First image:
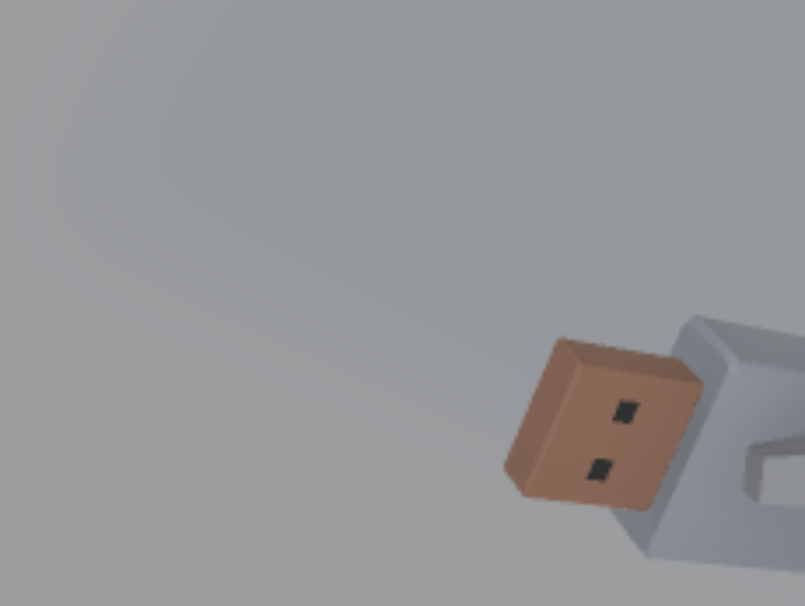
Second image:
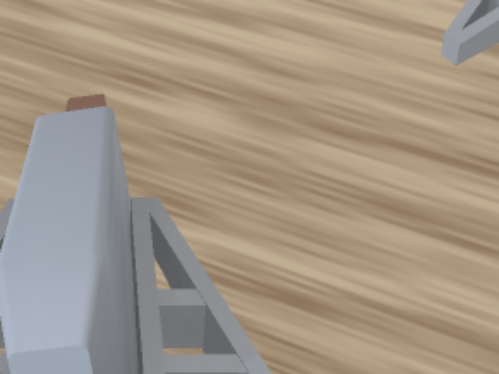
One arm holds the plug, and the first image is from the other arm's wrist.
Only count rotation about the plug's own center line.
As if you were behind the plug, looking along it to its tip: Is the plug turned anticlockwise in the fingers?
Yes

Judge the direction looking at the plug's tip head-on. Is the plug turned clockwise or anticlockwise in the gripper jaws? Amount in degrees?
10 degrees clockwise
